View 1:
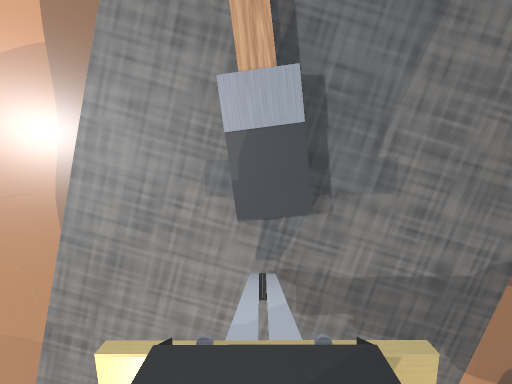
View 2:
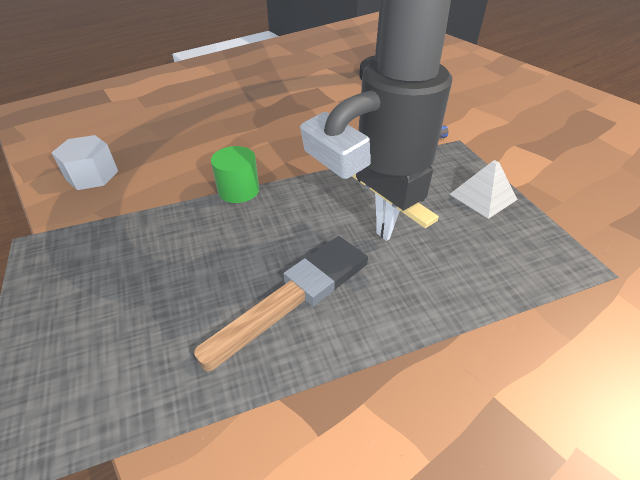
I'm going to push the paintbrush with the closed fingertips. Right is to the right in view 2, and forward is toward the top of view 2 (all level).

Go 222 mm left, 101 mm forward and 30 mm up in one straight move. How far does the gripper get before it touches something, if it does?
About 151 mm
